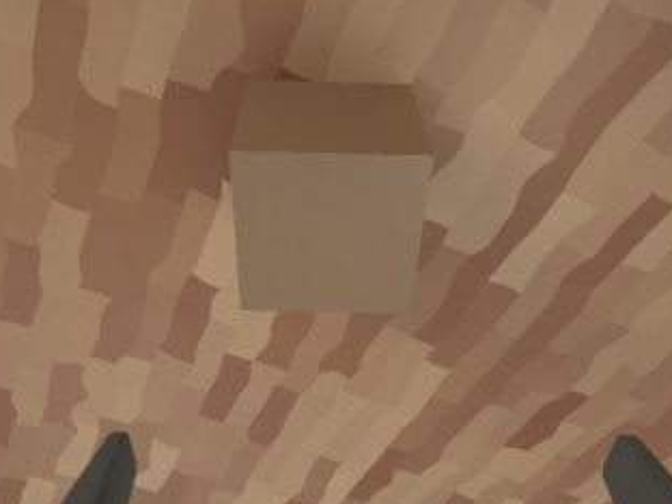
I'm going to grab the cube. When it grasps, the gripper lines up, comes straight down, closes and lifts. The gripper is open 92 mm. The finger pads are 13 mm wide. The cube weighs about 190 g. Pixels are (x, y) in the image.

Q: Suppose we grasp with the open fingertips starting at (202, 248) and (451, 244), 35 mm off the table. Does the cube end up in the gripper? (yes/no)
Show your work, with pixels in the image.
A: Way in: clear.
The fingers overlap it by 24 mm from their tips.
Width at the pads: 59 mm
Once gripped, the pads press on it head-on.
Weight: about 190 g
Center of mass: (327, 195), 18 mm horizontally from the middle of where it's gripped
The pads can hold that.
Answer: yes
